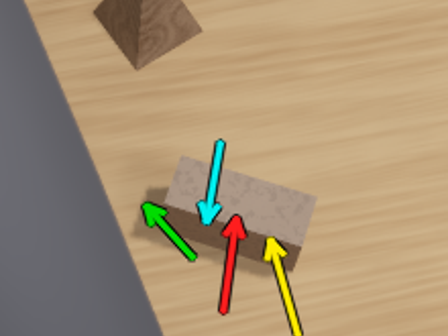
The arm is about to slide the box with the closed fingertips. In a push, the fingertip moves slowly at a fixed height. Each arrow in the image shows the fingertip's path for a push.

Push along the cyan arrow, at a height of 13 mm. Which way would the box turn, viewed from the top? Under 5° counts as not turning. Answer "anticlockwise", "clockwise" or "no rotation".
anticlockwise
